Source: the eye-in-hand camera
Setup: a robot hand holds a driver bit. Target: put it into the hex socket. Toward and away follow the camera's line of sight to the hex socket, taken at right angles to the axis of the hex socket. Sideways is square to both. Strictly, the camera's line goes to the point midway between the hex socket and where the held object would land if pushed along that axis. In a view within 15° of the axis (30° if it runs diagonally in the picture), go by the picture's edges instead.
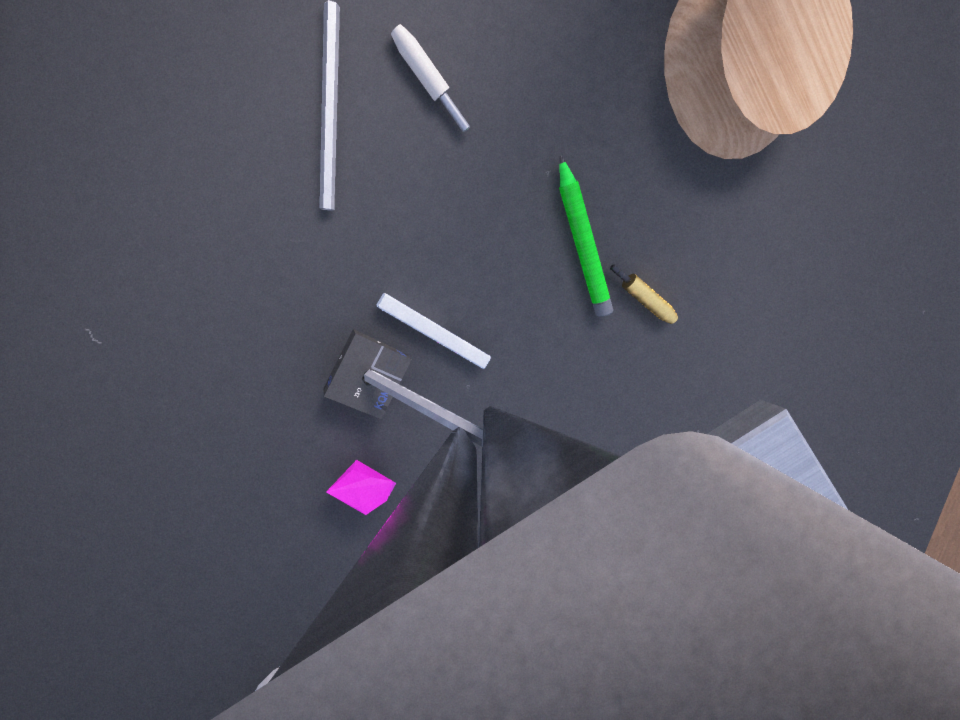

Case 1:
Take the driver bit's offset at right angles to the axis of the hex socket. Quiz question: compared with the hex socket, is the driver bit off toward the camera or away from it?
Toward it

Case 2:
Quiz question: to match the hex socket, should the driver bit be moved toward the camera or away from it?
Away from it

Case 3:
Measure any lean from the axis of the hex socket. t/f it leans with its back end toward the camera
false

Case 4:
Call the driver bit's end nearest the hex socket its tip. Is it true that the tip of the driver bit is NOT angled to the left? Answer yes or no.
no

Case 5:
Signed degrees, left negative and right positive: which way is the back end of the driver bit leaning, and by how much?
+22°
